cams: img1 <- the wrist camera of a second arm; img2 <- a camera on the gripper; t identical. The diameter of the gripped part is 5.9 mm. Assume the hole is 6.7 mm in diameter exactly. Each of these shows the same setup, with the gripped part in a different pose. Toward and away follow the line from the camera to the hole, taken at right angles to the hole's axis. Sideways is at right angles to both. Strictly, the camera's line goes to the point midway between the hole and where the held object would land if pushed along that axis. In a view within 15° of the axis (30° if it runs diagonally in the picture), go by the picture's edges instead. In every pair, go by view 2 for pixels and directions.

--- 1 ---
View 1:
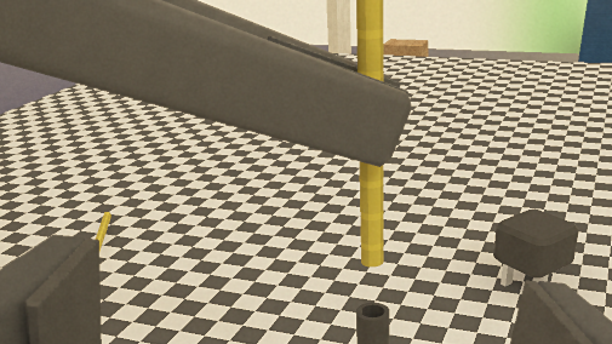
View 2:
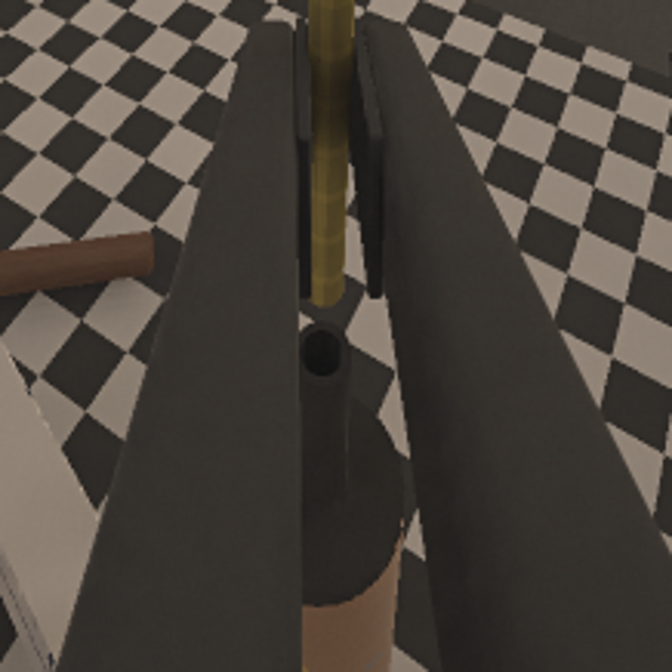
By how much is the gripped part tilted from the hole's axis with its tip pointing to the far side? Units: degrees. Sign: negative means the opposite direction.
0

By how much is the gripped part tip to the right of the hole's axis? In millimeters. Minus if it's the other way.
0.0

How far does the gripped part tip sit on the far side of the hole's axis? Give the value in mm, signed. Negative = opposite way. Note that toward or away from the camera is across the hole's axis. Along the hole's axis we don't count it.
0.0

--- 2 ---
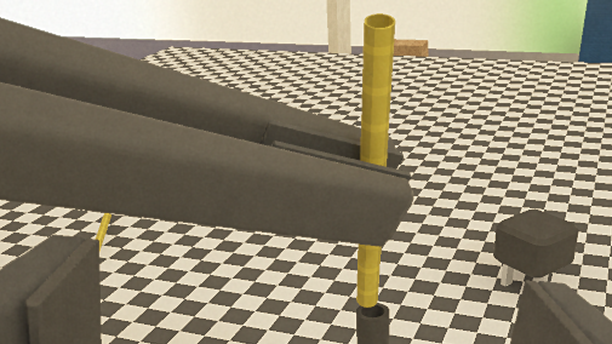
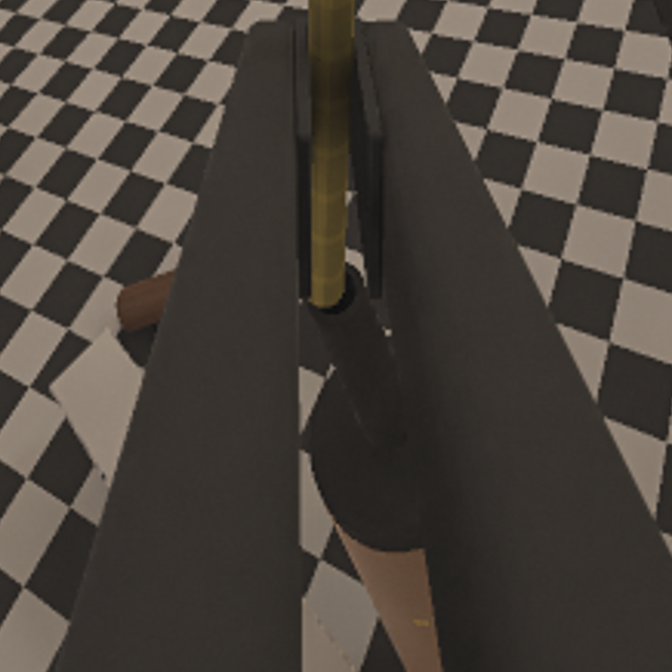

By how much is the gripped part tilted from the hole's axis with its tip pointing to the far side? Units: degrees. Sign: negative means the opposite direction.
+8

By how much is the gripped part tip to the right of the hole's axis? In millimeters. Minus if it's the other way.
-1.2

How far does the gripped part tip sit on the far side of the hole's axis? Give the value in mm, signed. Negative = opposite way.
-1.0

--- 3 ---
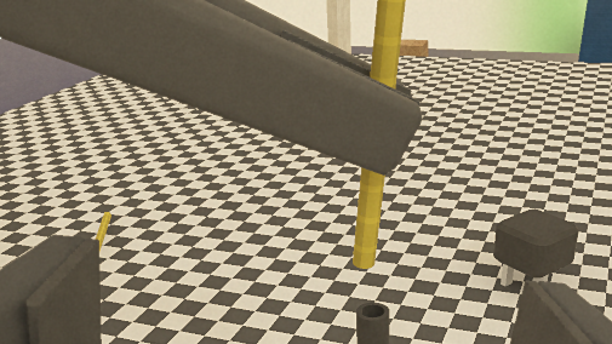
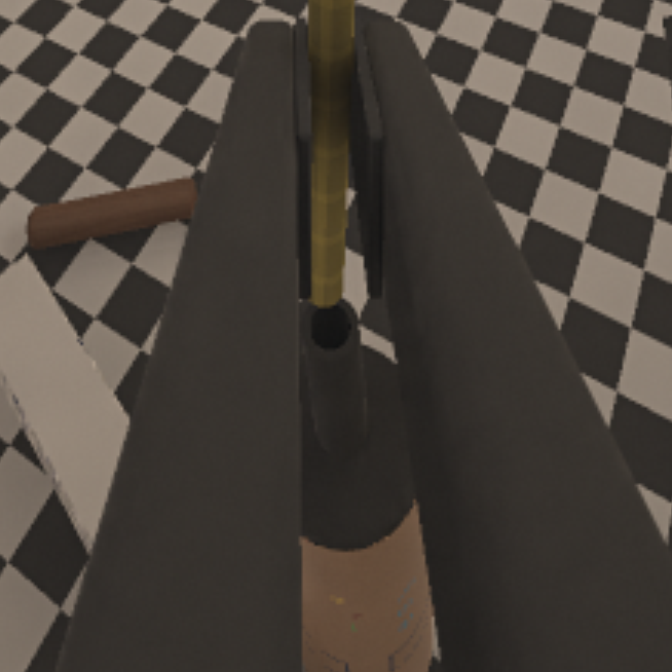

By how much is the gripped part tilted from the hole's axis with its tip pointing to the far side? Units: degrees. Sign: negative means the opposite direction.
-5

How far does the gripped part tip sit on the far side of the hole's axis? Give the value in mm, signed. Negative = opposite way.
-2.3

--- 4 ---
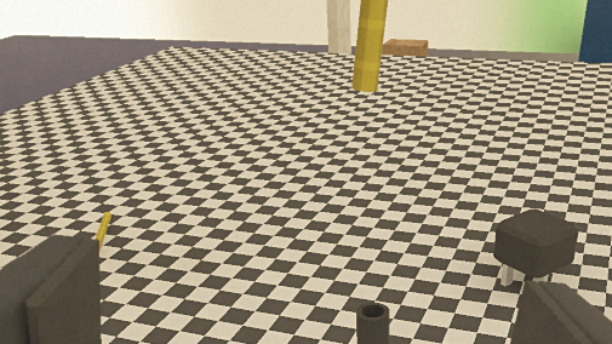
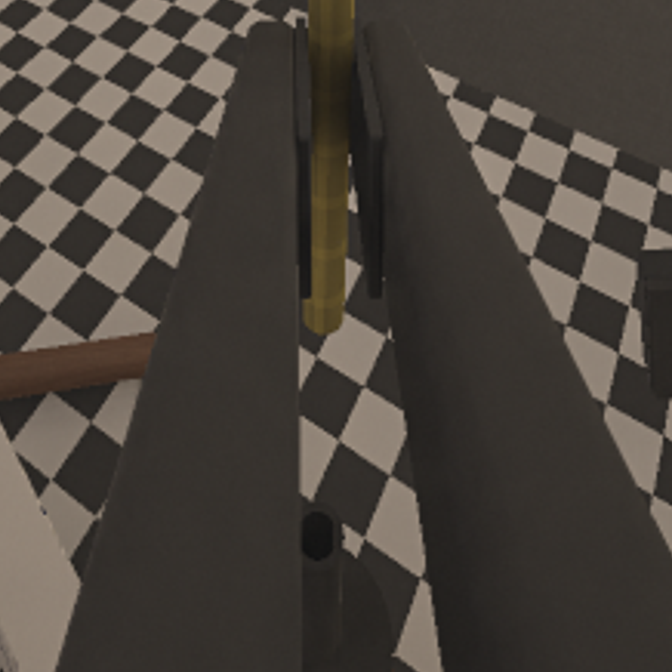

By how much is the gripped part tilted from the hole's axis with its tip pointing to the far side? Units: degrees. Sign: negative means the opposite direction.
-8

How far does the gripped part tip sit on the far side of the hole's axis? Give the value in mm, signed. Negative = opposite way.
-1.4

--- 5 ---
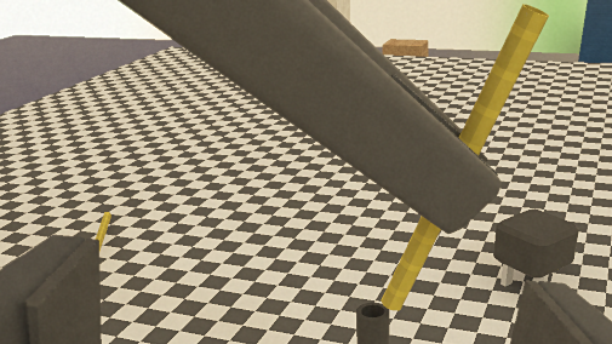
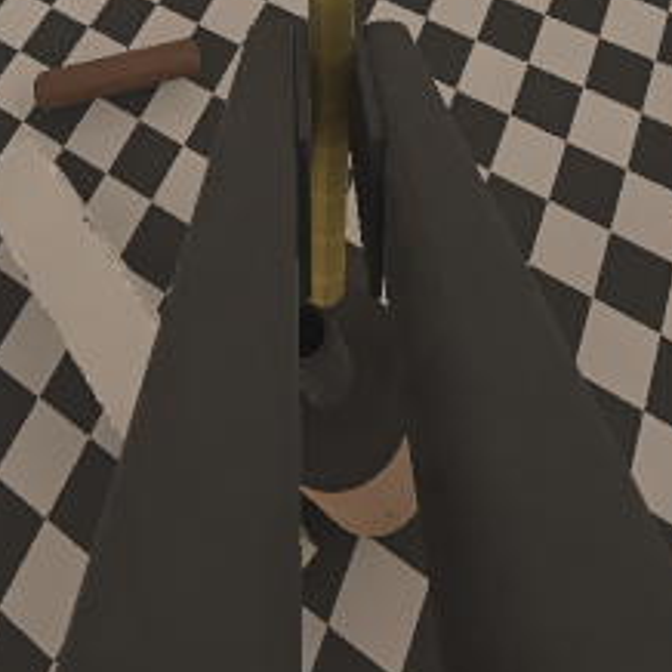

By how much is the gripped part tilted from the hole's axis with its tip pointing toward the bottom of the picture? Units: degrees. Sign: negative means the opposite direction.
+20

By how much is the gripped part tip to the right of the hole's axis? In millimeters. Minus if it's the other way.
+3.7

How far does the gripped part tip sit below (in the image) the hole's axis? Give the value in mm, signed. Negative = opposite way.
-4.4
